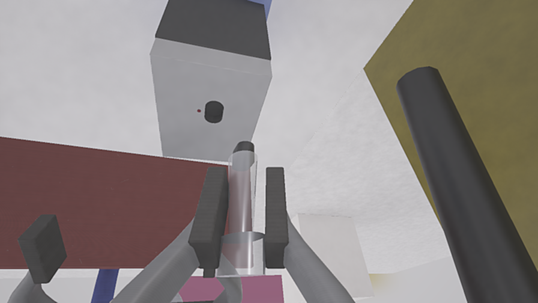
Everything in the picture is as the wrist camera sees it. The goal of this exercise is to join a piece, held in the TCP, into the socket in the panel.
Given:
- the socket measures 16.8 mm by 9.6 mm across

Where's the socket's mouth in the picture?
(213, 112)

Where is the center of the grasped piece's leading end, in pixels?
(243, 148)

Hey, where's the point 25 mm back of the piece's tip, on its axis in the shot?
(241, 197)

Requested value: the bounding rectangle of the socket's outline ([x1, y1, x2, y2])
[204, 100, 223, 123]

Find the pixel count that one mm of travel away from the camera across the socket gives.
1.4

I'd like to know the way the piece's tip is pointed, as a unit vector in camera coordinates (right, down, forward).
[-0.02, -0.88, 0.47]

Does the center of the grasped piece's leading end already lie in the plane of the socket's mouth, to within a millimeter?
no

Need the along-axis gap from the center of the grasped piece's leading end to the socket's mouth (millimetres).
22.1

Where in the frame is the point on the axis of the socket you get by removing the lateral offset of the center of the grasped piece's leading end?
(211, 145)

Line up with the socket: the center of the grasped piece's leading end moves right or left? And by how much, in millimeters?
15.4 mm left

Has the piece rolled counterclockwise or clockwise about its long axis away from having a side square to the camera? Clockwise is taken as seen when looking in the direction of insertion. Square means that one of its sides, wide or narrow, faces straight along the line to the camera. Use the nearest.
clockwise

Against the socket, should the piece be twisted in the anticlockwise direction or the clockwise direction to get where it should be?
anticlockwise

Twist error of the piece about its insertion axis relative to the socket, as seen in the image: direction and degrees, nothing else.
clockwise 8°

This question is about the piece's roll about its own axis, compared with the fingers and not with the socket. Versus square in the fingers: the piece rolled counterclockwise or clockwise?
clockwise

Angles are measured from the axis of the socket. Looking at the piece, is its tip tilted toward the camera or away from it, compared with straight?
toward
